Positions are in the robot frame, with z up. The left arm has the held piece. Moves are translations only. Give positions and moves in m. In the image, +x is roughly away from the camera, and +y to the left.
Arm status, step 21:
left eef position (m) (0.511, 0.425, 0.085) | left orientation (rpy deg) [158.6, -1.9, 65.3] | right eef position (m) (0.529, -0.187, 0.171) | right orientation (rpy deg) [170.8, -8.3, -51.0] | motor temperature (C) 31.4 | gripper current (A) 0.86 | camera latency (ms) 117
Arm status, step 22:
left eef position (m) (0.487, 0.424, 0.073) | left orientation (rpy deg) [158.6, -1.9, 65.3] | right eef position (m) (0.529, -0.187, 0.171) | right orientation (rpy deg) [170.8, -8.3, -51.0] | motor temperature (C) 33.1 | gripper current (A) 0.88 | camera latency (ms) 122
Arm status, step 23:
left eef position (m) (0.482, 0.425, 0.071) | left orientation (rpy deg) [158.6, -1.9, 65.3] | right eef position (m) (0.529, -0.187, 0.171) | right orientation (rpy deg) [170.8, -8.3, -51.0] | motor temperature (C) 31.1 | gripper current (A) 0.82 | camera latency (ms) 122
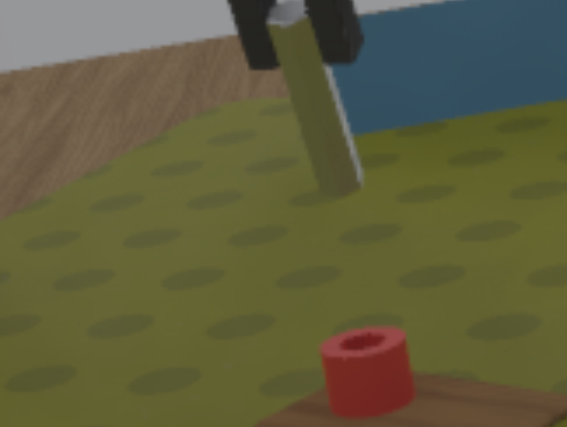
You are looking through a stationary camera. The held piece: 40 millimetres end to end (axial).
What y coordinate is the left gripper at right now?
0.425 m
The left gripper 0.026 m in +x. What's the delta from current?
(0.026, 0.000, 0.000)
